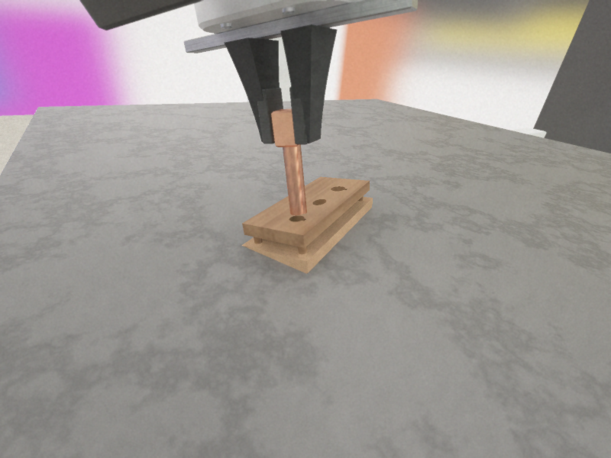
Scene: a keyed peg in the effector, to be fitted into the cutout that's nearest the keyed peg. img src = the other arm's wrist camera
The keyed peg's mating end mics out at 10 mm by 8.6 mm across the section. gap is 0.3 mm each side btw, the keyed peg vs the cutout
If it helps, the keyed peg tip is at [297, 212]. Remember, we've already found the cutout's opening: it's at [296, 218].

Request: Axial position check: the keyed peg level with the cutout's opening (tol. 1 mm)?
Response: No
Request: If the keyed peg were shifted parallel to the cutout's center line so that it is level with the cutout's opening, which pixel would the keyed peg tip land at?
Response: [298, 219]
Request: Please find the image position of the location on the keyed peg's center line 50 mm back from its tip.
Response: [288, 125]
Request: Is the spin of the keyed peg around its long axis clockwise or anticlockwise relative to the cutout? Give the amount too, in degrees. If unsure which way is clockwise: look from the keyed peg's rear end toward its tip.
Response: Can't tell exactly from this view: probably between 9 degrees clockwise and 20 degrees anticlockwise. A closer look or another angle would help.
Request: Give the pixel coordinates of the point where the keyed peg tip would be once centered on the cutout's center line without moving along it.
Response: [296, 211]
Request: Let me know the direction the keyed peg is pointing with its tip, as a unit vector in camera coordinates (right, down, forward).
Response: [0.09, 0.90, 0.43]
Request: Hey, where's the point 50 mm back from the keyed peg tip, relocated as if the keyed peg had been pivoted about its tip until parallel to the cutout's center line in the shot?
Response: [288, 125]
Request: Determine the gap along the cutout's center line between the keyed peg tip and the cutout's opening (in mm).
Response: 4 mm
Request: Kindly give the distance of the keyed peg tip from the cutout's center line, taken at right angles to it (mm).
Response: 1 mm
